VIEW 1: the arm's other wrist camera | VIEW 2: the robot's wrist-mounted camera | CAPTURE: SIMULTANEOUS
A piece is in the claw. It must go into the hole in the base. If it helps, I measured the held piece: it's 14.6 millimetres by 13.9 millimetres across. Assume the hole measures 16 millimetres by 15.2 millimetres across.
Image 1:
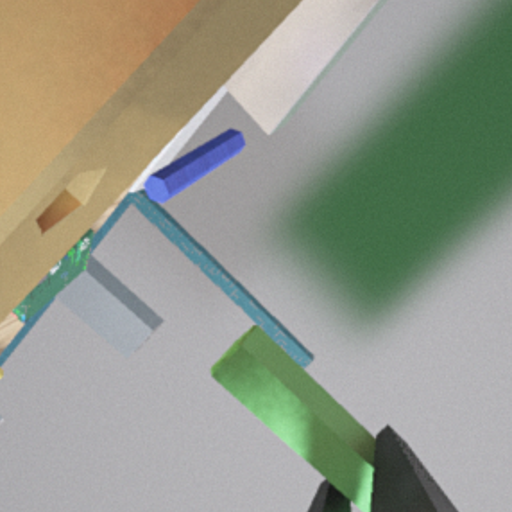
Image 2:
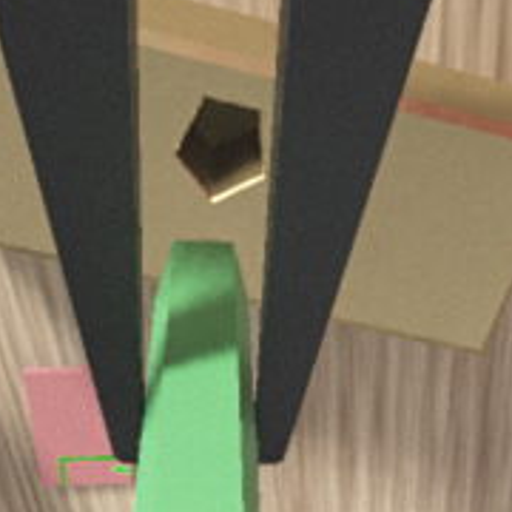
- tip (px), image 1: (229, 349)
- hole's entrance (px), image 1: (70, 201)
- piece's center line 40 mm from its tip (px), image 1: (363, 473)
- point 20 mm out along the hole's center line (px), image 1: (163, 287)
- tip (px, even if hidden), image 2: (202, 281)
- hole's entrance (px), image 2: (222, 148)
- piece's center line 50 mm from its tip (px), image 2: (198, 452)
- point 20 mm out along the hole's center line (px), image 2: (223, 187)
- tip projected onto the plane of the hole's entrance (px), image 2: (204, 199)
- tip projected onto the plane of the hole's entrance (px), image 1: (79, 211)
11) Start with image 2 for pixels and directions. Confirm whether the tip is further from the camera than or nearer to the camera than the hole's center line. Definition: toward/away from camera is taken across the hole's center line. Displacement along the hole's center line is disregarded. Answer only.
further
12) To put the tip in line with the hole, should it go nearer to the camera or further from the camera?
nearer
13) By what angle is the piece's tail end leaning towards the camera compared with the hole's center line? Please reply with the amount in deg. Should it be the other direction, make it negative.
0.0
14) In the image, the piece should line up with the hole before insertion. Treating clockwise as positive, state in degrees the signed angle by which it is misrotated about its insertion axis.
-11.7°
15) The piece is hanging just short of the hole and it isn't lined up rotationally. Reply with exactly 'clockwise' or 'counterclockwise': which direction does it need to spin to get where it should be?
clockwise
